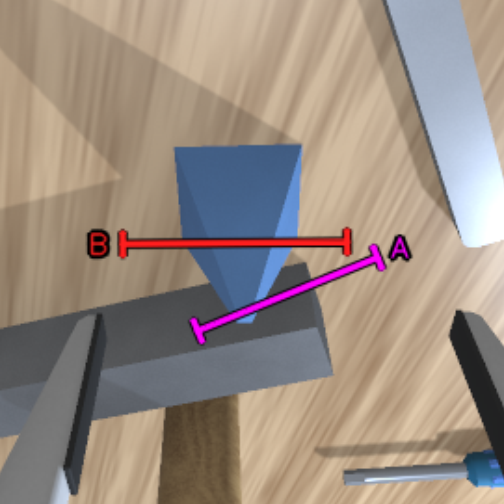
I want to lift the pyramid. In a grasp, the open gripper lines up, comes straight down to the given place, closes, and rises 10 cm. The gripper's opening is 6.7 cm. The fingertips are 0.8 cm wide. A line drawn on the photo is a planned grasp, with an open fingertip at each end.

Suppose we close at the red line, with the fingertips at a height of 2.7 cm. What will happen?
It's held firmly, and lifts cleanly.
